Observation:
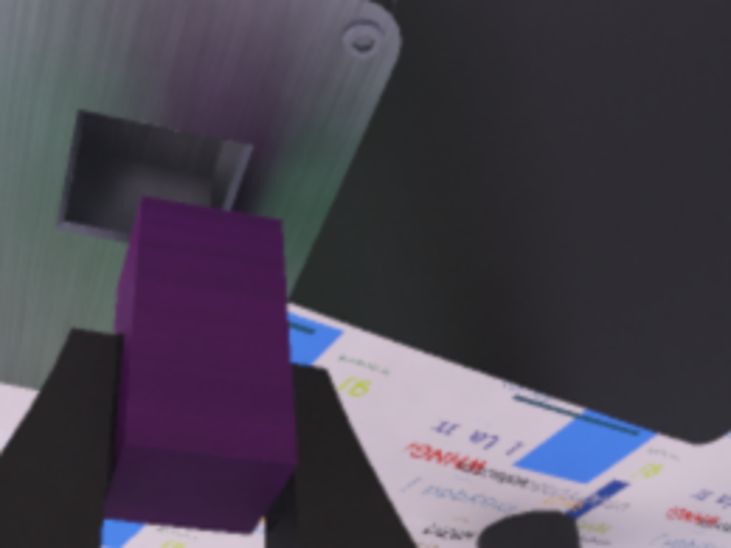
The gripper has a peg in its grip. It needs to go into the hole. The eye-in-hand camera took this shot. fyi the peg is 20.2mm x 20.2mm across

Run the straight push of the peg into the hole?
Not yet. Swing the peg's back end 2° left, pivoting on its tip. Move the peg 7.9 mm left and 5.6 mm to the near side. Then push it straight in.
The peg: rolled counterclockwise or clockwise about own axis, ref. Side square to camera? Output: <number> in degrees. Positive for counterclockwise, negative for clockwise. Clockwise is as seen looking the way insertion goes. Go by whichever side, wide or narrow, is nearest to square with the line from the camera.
-12
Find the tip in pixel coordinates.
[196, 254]
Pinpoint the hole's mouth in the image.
[149, 189]
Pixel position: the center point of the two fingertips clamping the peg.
[195, 361]
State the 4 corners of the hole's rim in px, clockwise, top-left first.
[83, 115], [244, 149], [207, 254], [62, 226]
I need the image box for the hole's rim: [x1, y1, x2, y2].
[62, 115, 244, 254]
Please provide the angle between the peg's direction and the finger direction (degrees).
1°
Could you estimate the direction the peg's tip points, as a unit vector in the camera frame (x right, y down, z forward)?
[-0.02, -0.66, 0.75]
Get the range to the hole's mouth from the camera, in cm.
14.5 cm
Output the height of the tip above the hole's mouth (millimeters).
6.8 mm
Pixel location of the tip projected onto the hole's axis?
[144, 222]
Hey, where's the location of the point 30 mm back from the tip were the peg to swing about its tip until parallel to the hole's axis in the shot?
[184, 428]
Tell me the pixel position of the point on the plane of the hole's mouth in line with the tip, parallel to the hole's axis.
[199, 221]
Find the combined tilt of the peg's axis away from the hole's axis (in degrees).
2°
